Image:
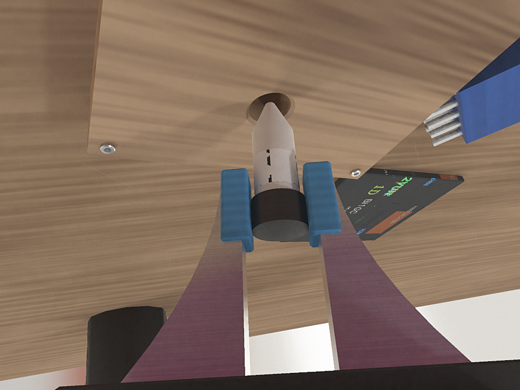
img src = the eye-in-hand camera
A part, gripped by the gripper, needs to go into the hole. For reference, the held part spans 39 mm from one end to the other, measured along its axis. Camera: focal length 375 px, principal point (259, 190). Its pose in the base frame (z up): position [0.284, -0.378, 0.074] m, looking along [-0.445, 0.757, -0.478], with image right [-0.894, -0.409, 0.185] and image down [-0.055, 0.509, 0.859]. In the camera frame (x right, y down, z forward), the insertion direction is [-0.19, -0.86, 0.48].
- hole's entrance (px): (270, 110)
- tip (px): (270, 105)
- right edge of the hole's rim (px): (291, 104)
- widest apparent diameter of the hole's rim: 43 px
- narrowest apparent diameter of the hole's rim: 28 px
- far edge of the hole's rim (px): (274, 123)
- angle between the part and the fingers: 0°
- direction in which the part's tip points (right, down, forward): [-0.05, -0.88, 0.47]
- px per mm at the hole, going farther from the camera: 2.1
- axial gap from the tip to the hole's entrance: 3 mm
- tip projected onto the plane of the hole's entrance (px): (268, 98)

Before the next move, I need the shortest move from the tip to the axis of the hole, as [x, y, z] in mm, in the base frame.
[-3.0, 4.6, 0.0]

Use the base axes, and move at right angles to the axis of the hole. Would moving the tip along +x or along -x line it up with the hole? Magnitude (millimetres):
3 mm -x

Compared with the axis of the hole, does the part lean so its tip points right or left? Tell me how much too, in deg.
8° right

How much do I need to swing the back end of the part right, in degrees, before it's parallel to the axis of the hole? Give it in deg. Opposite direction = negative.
8

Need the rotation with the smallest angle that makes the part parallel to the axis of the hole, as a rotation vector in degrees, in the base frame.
[4, -7, 0]

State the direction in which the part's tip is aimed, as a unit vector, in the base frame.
[-0.12, -0.07, -0.99]

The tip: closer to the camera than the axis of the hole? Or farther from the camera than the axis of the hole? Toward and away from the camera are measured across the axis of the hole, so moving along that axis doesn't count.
closer

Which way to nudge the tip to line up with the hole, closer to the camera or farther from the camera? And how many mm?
5 mm farther
